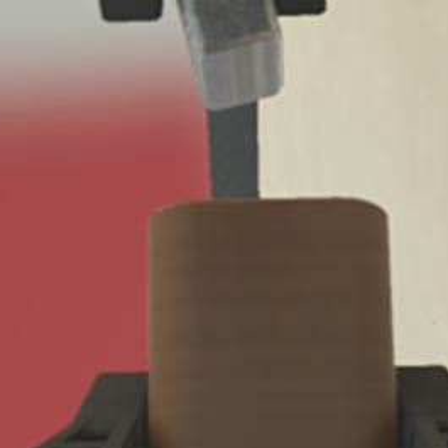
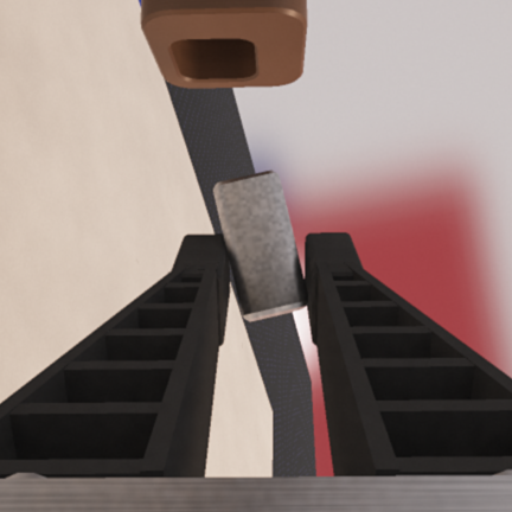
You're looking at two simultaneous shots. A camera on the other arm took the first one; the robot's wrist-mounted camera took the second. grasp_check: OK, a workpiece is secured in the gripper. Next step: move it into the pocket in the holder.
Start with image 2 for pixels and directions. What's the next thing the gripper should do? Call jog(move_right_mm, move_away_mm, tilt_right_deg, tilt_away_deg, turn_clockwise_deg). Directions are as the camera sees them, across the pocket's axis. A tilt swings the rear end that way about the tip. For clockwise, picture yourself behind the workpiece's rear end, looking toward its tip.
jog(-5.9, 2.7, -13, 1, -1)

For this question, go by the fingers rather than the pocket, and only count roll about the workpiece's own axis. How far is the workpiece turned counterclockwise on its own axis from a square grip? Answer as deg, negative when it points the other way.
0

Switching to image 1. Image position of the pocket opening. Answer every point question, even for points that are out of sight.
(289, 257)

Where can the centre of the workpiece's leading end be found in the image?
(242, 76)

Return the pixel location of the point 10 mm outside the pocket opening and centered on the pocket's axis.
(287, 189)

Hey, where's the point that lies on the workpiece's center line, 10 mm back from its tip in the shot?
(225, 13)

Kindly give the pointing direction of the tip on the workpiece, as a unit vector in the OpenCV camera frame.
[0.24, 0.96, -0.15]

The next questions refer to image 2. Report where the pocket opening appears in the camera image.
(215, 62)

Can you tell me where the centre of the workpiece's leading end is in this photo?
(246, 185)

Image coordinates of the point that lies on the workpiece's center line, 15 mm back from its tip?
(263, 260)

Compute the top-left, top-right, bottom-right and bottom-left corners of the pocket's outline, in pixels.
(167, 41), (253, 39), (257, 80), (182, 82)

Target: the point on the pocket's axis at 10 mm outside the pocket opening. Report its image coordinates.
(215, 110)

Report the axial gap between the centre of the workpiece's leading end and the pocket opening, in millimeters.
25.8

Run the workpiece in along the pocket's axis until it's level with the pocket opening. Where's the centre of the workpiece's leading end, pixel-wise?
(245, 56)

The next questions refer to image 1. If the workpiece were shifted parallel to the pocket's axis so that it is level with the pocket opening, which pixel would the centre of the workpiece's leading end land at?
(245, 252)

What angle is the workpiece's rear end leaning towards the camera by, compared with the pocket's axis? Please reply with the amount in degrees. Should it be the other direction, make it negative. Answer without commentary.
0
